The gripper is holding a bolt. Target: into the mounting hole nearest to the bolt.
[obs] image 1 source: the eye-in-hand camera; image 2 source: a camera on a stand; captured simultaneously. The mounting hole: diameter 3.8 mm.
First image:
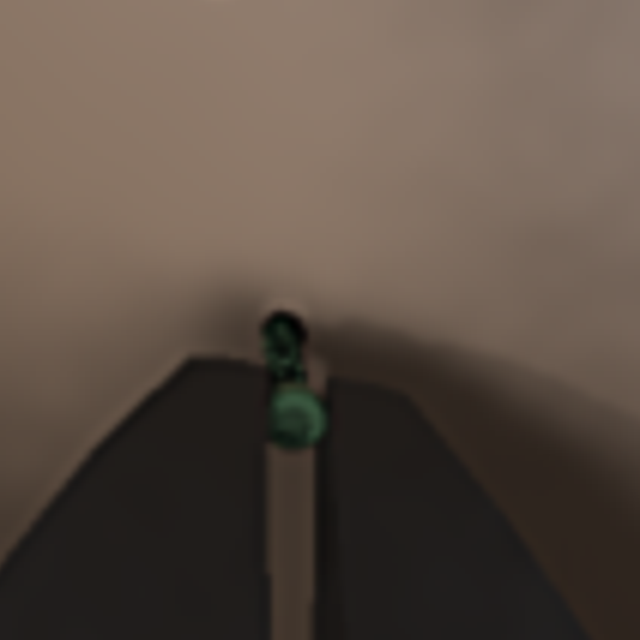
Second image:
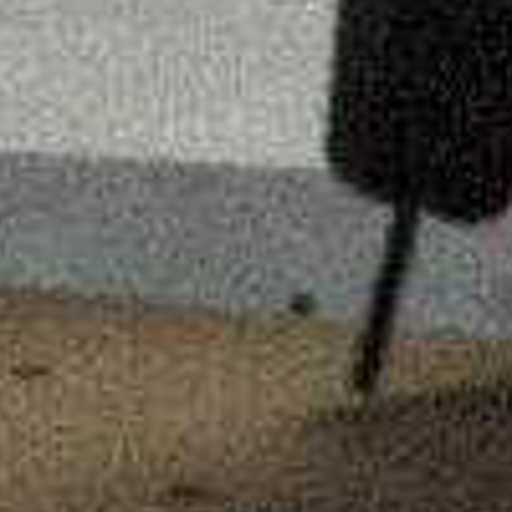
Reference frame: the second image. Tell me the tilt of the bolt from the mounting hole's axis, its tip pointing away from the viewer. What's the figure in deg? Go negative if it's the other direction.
-13.2
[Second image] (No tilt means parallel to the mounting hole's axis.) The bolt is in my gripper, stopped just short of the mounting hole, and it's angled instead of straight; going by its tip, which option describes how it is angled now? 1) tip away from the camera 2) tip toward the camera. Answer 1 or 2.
2
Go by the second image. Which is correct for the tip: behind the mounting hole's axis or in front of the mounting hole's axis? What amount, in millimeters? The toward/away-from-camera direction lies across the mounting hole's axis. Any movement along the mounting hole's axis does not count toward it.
behind, 0.1 mm
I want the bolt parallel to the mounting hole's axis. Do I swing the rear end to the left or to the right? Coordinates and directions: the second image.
left
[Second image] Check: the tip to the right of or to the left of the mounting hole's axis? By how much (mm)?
left, 0.1 mm
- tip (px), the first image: (280, 336)
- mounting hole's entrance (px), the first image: (283, 332)
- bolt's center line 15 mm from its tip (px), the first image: (290, 397)
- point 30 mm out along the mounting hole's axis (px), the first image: (171, 444)
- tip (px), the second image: (360, 393)
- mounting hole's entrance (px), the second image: (360, 412)
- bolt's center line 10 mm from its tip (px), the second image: (392, 268)
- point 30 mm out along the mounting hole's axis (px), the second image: (378, 26)
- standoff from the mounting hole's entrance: 1.5 mm
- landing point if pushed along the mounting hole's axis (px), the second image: (359, 412)
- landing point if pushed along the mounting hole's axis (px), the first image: (284, 331)
